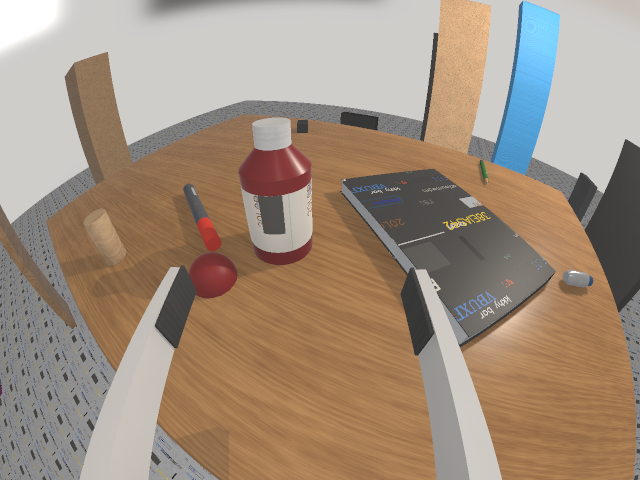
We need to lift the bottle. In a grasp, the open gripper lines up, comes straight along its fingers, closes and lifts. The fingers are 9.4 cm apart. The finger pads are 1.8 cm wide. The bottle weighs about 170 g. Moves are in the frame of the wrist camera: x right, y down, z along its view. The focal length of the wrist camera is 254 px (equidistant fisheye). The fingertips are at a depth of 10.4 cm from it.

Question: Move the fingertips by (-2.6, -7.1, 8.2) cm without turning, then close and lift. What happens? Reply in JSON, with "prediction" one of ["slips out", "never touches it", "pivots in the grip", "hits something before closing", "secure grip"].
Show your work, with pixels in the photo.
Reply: Open fingertips: (214, 172) and (333, 169)
Their height above the table: 8.1 cm
Way in: clear.
The fingers overlap it by 2.2 cm from their tips.
Width at the pads: 5.4 cm
Once gripped, the pads press on it about 15° from head-on.
Weight: about 170 g
Center of mass: (277, 200)
The pads can hold that.
Answer: {"prediction": "secure grip"}

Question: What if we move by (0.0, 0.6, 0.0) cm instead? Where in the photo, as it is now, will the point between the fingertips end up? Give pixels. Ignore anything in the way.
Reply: (294, 297)

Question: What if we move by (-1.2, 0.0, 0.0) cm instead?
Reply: (264, 281)
